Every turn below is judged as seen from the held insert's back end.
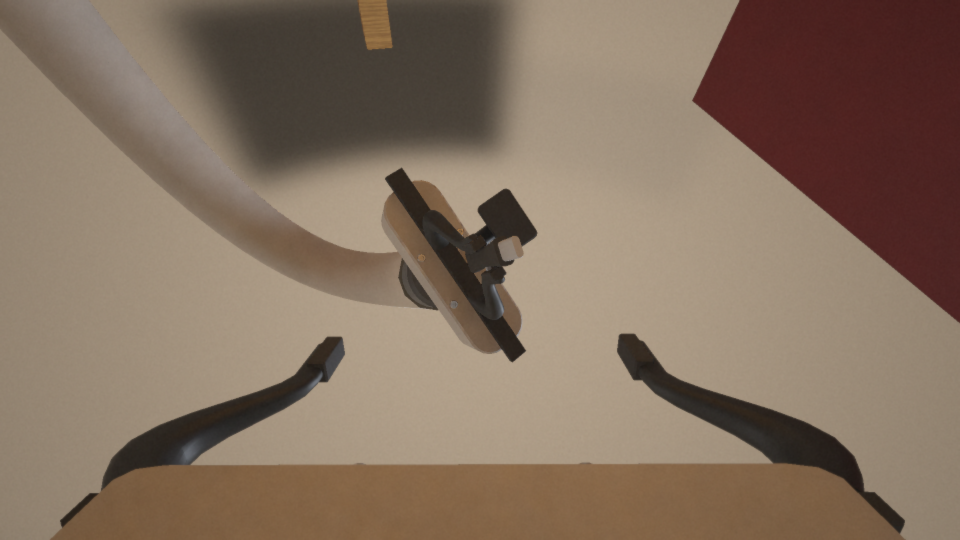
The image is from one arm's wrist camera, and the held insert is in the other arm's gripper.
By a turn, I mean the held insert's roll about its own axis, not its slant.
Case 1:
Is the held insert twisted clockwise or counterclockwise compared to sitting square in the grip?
Counterclockwise
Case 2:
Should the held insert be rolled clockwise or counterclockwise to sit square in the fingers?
Clockwise
